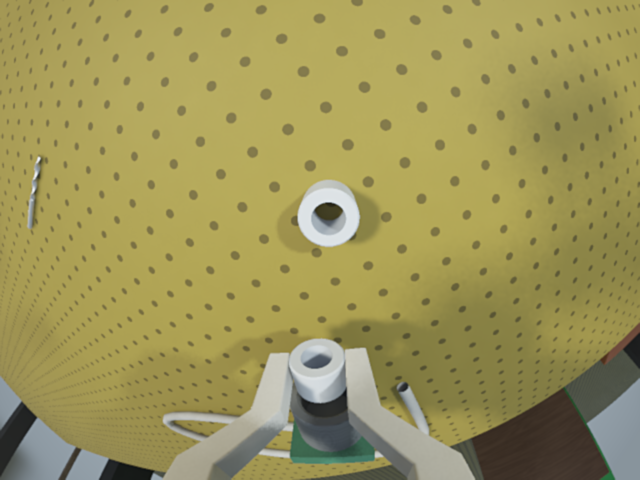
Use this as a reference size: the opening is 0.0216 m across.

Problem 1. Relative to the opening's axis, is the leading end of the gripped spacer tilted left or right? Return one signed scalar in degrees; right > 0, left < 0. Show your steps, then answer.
Leading end at (321, 381)
10 mm back along its center line: (318, 364)
If it were straight, that would be at (318, 364)
The difference has a component of 0.0 px left
At about 2.91 px/mm, that's 0.0 / 2.91 = 0.0 mm
Its rear end leans asin(0.0 / 10) = 0° that way
Answer: 0

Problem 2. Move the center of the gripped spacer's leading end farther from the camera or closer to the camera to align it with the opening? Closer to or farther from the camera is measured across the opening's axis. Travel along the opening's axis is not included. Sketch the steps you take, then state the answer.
Leading end at (321, 381), opening at (326, 393)
Gap along the axis ≈ 10.2 mm
Pushed straight in, it lands at (324, 396)
Its miss has a component of 2.8 px closer to the camera
Scale that way ≈ 1.98 px/mm
Offset = 2.8 / 1.98 = 1.4 mm
Answer: Farther
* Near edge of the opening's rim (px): (330, 415)
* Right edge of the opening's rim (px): (352, 387)
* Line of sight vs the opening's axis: 35 degrees
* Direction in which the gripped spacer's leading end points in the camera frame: [0.12, 0.91, 0.38]
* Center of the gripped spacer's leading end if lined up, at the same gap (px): (323, 378)
